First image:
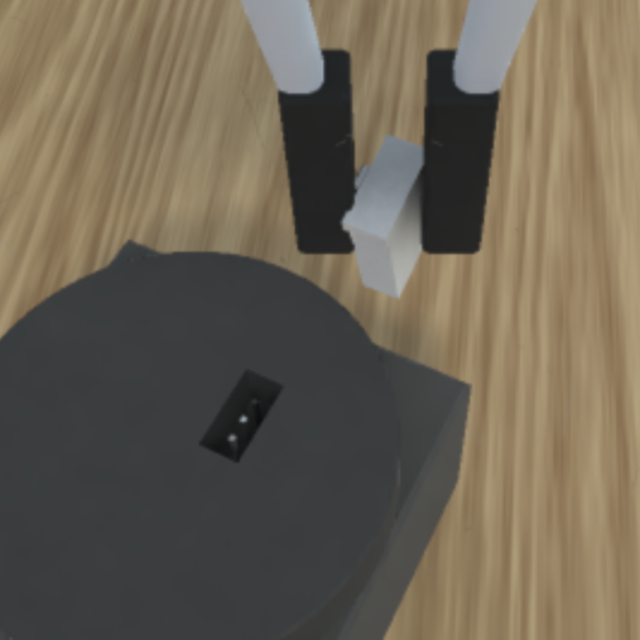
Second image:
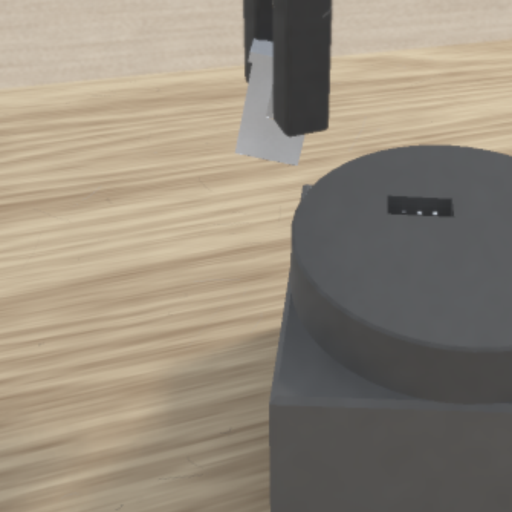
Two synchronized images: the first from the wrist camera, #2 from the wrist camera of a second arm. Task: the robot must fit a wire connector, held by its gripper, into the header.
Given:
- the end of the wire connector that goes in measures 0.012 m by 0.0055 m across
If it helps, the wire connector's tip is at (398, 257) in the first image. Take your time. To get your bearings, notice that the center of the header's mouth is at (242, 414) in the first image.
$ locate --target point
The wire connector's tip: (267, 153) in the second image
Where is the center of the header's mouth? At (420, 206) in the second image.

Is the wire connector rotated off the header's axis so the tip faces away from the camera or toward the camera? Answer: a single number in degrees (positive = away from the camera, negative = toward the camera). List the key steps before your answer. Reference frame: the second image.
Tip at (267, 153)
10 mm back along its center line: (277, 108)
If it were straight, that would be at (267, 107)
The difference has a component of 0.1 px away from the camera
At about 2.61 px/mm, that's 0.1 / 2.61 = 0.0 mm
Its top leans asin(0.0 / 10) = 0° that way
Final answer: 0

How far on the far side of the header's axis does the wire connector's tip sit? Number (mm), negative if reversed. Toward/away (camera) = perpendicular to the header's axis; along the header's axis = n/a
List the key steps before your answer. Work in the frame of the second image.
The second image: tip at (267, 153), header at (420, 206)
The first image: tip at (398, 257), header at (242, 414)
Let g be the gap along the axis, d the offset away from the second image's camera, and s the offset to the right in the second image
s ≈ -29.4 mm
In the second image it looks 7.2 mm out along the axis: 0.82 g + 0.57 d + 0.06 s = 7.2
In the first image it looks 15.4 mm out along the axis: 0.45 g - 0.6 d - 0.66 s = 15.4
Solving: g = 4.1 mm, d = 9.8 mm
Final answer: 9.8

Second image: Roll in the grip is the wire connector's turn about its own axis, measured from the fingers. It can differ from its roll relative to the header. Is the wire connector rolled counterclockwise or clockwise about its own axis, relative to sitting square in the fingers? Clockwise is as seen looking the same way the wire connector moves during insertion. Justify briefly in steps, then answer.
Across its tip, its midline runs from (236, 146) to (298, 159)
Square in the fingers, that would run from (237, 154) to (296, 152)
So it's rolled about 25° clockwise
Final answer: clockwise

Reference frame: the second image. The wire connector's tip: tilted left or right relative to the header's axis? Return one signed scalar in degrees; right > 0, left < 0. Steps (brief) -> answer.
Tip at (267, 153)
10 mm back along its center line: (277, 108)
If it were straight, that would be at (267, 107)
The difference has a component of 10.2 px right
At about 5.41 px/mm, that's 10.2 / 5.41 = 1.9 mm
Its top leans asin(1.9 / 10) = 11° that way, so its tip points left
Final answer: -11

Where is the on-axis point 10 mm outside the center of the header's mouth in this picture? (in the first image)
(233, 380)

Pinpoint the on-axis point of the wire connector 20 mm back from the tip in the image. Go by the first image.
(387, 191)

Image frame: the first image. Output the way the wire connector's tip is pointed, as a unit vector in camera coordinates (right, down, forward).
[0.08, 0.41, 0.91]

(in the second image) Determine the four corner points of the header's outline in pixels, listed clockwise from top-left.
(387, 195), (452, 198), (454, 217), (387, 214)

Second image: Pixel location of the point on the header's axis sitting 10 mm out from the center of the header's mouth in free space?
(424, 161)

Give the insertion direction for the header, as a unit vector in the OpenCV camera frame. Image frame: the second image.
[-0.08, 0.85, 0.51]

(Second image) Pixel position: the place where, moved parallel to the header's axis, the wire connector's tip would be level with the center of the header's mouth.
(267, 172)

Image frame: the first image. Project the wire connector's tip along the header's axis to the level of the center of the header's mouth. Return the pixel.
(398, 273)

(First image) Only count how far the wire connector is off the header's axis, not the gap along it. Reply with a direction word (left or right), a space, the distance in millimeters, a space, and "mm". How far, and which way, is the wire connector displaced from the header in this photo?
right 23.7 mm

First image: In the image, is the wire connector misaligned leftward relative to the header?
No
